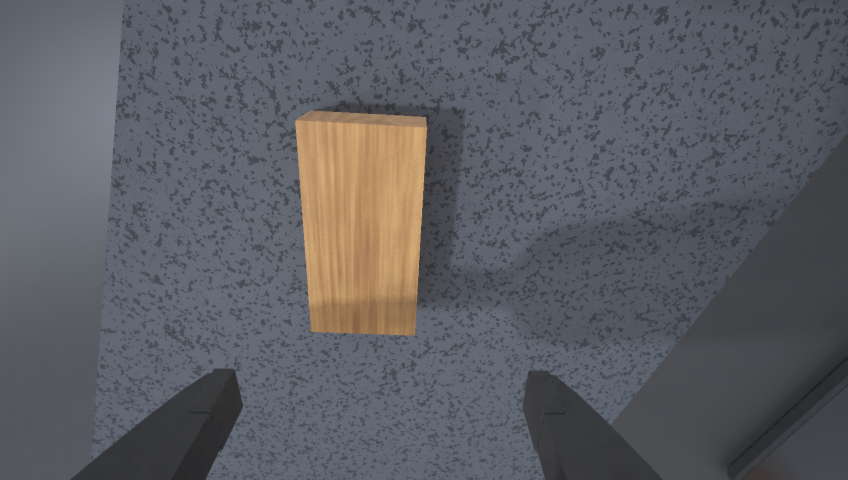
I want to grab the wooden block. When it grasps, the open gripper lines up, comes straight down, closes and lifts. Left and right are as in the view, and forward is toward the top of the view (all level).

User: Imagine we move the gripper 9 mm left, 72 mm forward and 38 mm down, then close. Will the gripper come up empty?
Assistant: No

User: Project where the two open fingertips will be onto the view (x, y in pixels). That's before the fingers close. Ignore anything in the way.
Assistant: [216, 143] and [494, 148]
